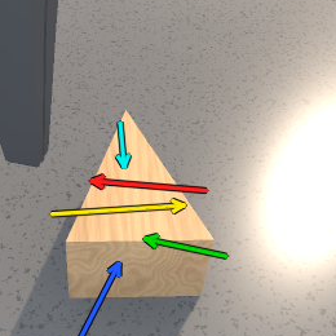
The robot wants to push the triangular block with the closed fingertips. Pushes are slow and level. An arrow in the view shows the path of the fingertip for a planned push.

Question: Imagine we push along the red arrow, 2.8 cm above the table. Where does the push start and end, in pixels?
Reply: From (205, 190) to (92, 181)

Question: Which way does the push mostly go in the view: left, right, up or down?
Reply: left

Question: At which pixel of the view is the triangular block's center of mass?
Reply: (132, 218)

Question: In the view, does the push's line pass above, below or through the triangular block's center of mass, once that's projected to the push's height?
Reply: Above it

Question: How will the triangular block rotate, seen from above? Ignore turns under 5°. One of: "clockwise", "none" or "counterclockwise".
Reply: counterclockwise
